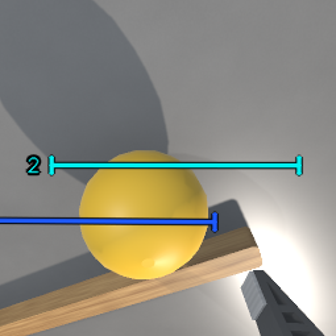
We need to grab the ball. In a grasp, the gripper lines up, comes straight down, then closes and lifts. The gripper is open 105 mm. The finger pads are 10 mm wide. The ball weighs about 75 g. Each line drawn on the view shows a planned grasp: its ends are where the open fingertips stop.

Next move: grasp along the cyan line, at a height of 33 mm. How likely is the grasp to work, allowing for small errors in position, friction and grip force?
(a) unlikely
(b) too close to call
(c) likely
a
